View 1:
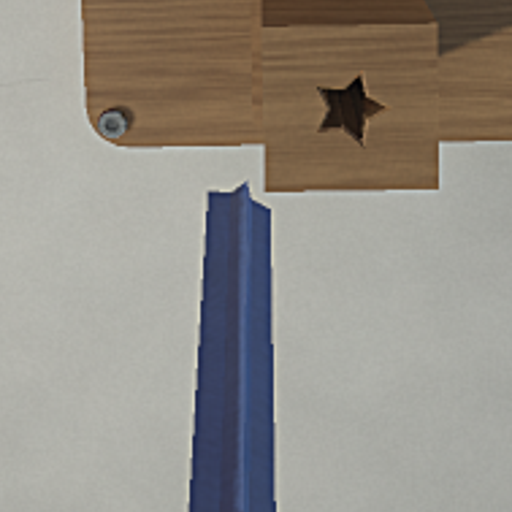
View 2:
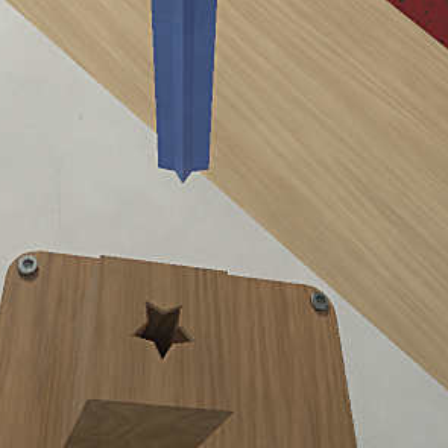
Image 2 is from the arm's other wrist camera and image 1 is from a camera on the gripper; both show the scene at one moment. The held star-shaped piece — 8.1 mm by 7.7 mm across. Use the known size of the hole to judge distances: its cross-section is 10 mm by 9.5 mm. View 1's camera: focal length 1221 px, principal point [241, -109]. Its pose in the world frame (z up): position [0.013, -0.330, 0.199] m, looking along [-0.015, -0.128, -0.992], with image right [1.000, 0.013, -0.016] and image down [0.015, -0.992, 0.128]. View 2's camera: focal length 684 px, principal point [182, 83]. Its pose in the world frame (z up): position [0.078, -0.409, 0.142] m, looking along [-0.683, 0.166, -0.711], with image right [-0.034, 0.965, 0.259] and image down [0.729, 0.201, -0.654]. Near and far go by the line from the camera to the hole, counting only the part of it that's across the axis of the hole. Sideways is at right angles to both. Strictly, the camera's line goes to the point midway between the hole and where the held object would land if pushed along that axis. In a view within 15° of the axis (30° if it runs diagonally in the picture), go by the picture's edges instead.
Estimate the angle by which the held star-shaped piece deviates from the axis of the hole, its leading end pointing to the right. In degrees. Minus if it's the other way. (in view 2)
13.7

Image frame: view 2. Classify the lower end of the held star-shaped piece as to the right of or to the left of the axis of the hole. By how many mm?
9.9 mm left

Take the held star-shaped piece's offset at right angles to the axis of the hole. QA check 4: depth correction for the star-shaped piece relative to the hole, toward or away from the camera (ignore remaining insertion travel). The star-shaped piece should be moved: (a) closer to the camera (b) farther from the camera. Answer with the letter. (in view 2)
a

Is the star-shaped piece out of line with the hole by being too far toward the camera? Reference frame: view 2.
No

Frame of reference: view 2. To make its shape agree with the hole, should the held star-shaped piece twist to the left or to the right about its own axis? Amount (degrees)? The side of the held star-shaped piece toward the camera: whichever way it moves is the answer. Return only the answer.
2.7° right
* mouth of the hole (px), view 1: [350, 108]
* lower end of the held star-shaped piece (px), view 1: [235, 208]
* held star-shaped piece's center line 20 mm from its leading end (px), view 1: [232, 323]
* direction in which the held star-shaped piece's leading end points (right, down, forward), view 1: [0.01, -0.38, 0.92]
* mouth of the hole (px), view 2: [163, 329]
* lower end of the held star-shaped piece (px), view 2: [183, 161]
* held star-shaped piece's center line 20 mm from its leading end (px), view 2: [184, 77]
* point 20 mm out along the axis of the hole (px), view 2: [195, 277]
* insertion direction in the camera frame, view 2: [-0.26, 0.65, 0.71]
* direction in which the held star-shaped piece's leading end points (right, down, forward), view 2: [0.00, 0.68, 0.73]
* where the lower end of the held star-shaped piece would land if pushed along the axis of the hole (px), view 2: [146, 244]
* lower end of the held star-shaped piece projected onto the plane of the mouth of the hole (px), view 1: [239, 135]
